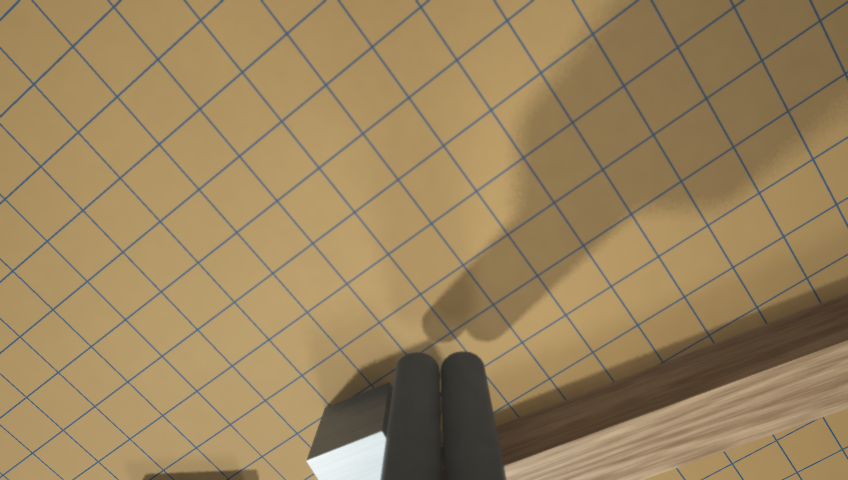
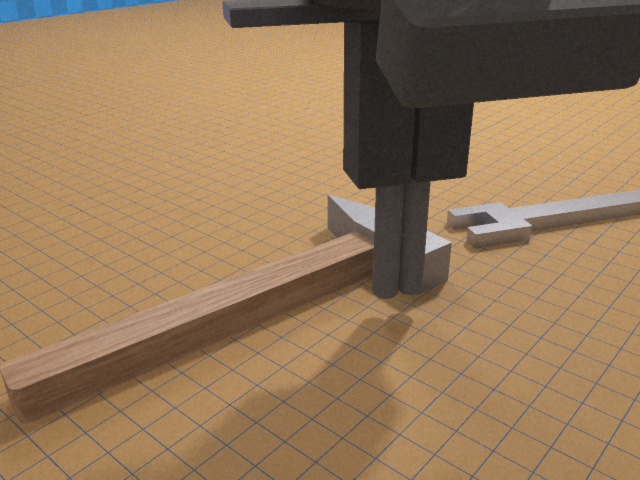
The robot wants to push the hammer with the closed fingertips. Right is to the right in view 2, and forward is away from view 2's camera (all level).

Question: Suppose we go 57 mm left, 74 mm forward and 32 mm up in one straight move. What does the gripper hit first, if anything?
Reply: Nothing
